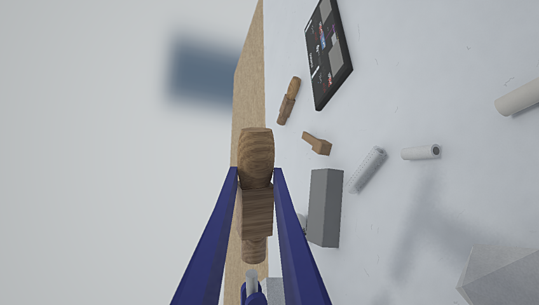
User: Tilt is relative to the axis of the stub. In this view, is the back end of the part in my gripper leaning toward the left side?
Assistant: No
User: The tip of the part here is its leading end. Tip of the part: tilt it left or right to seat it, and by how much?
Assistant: Right by 3°
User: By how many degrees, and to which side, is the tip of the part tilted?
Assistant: 3° to the left
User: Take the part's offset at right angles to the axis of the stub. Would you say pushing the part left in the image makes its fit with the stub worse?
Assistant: No
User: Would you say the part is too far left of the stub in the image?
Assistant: No
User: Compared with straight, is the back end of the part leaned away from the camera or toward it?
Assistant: Away from the camera
